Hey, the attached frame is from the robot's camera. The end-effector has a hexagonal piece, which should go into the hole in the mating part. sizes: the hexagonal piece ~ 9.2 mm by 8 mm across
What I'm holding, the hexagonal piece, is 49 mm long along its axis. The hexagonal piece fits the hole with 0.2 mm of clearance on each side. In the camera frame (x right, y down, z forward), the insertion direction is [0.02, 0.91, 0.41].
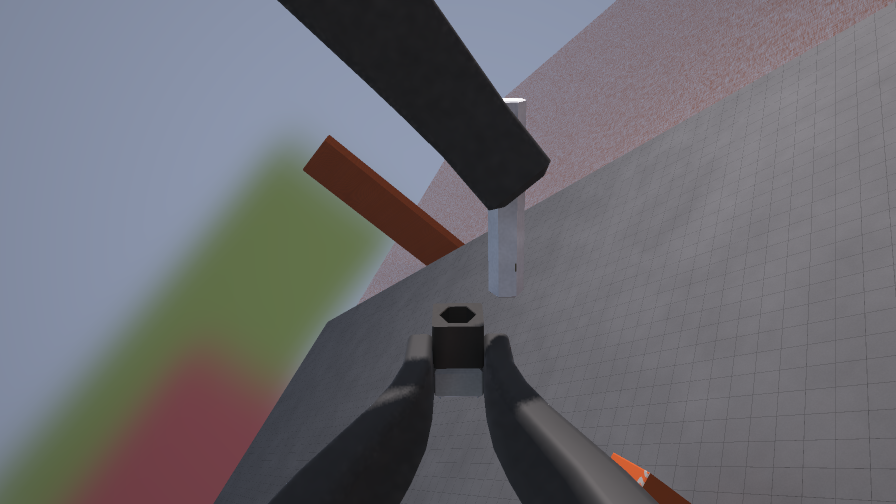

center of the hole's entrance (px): (457,314)
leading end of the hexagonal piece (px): (506,291)
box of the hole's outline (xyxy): [440, 306, 474, 322]
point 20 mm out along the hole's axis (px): (456,245)
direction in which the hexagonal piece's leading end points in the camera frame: [0.04, 0.93, 0.36]
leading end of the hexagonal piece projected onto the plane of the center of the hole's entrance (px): (505,311)

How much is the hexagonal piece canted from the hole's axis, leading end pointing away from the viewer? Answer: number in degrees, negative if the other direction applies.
-3.2

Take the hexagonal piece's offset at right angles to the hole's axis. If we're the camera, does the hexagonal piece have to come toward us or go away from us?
toward us

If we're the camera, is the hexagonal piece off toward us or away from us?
away from us

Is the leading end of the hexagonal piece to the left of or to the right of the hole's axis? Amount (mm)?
12.8 mm right

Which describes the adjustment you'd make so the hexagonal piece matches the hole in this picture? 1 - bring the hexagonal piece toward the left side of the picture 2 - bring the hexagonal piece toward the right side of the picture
1
